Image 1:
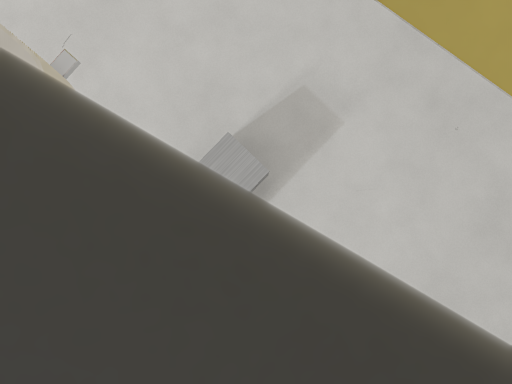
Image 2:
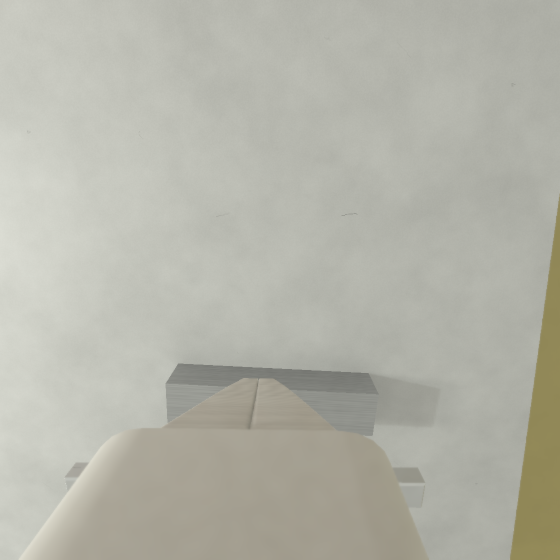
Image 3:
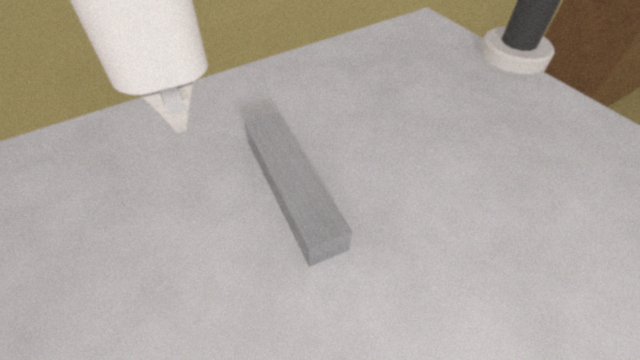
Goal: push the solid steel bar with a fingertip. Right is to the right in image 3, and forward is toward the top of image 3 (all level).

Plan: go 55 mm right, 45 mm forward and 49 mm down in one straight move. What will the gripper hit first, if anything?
Nothing
